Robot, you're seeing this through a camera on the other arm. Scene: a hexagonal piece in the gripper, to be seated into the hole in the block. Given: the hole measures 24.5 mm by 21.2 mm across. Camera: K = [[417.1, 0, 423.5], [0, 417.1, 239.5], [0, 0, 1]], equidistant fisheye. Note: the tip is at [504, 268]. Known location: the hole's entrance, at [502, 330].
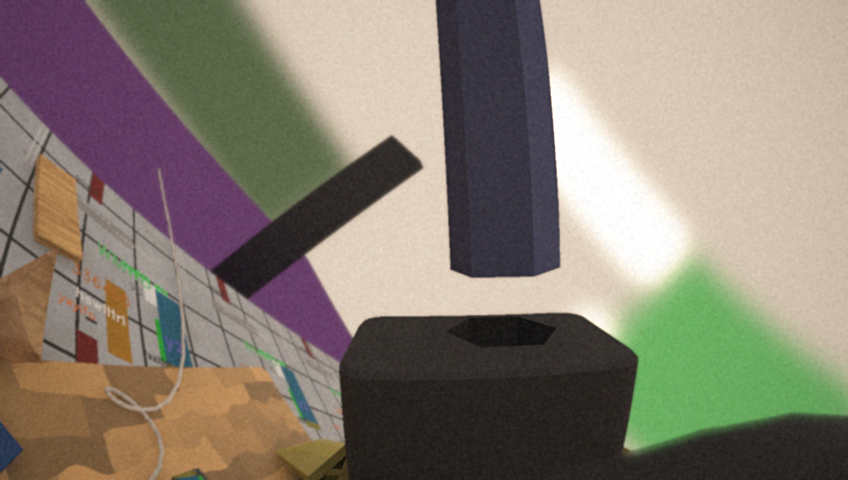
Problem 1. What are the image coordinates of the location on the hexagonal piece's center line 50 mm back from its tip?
[491, 36]
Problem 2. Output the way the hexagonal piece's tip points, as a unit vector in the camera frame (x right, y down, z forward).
[0.05, 1.00, 0.08]
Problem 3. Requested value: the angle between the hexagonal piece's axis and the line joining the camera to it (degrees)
81°
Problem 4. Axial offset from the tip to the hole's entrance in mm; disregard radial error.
13.3 mm
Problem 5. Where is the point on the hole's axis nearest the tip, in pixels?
[504, 269]
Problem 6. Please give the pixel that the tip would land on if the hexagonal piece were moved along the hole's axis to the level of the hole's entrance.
[503, 330]
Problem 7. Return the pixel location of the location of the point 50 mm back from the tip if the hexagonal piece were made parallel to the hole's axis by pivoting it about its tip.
[501, 36]
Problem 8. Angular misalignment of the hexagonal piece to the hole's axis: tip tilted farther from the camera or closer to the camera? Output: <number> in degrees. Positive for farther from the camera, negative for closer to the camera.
1
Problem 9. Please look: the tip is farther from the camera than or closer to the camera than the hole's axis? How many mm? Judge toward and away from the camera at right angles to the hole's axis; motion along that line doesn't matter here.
farther, 0.2 mm
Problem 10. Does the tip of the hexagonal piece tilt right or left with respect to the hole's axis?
right
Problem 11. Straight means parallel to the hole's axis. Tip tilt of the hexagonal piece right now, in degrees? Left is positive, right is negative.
-2°
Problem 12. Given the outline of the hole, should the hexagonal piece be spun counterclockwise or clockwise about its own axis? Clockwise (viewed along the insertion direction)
counterclockwise
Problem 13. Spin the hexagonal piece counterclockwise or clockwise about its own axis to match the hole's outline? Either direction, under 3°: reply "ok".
counterclockwise
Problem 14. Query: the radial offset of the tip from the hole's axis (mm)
0.2 mm
